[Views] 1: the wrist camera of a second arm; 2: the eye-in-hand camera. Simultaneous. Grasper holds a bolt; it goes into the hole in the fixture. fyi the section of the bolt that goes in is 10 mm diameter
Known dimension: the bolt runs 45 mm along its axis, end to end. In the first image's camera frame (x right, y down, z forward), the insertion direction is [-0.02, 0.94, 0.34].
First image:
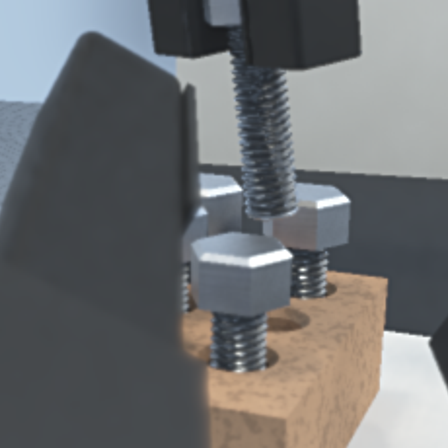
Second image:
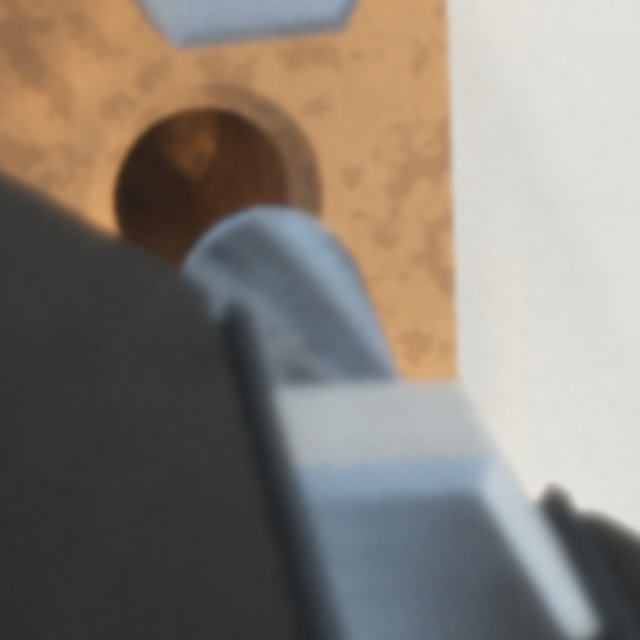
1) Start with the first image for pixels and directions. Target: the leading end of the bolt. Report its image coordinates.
[272, 212]

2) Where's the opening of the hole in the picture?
[273, 318]

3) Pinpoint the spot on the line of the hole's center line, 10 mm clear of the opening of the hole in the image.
[274, 269]

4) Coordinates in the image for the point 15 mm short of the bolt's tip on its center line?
[264, 133]

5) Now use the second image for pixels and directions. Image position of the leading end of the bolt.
[267, 294]

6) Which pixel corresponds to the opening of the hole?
[206, 203]

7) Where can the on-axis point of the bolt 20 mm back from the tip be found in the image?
[309, 428]

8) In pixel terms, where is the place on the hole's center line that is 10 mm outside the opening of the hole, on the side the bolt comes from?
[238, 239]

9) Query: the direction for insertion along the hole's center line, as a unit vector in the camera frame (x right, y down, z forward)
[-0.13, -0.38, 0.92]

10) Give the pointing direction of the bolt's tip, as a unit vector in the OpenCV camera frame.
[-0.03, -0.46, 0.89]

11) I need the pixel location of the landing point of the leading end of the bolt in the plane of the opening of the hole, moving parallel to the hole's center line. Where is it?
[196, 213]

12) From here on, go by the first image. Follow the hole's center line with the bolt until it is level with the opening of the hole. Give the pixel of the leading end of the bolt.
[269, 319]

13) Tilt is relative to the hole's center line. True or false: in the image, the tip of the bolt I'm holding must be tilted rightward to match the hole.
False

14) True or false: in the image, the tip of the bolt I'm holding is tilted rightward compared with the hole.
True

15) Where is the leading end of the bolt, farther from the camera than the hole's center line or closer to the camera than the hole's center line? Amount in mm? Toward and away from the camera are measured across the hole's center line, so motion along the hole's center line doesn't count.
0.3 mm closer

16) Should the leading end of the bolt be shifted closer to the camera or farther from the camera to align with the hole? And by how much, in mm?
0.3 mm farther

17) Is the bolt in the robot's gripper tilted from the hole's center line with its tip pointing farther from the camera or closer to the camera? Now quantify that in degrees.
3° farther

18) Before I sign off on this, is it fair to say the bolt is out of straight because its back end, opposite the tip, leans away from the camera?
No

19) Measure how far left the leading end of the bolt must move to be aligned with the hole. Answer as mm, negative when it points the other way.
-0.8

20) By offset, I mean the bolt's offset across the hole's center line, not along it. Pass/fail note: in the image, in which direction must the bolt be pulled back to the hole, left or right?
Right
